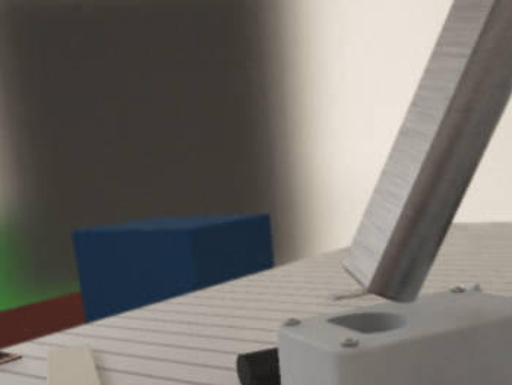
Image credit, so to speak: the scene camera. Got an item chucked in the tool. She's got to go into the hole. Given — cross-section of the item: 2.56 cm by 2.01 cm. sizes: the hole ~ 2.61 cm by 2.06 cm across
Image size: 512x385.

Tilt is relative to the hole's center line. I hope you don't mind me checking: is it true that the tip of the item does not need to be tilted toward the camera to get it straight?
No
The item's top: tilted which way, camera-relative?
Toward the camera.
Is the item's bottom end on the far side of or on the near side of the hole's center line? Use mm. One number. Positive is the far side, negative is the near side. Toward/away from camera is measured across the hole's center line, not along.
3
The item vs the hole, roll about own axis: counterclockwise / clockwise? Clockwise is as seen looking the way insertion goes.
Clockwise
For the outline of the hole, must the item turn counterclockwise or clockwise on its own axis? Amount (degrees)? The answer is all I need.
11° counterclockwise
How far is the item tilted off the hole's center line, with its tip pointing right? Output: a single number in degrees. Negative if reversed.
-26
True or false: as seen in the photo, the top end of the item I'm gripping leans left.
False
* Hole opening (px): (364, 322)
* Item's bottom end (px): (374, 285)
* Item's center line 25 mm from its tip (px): (409, 205)
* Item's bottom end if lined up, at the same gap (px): (363, 288)
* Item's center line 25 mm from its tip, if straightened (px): (370, 199)
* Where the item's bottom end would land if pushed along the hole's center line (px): (375, 319)
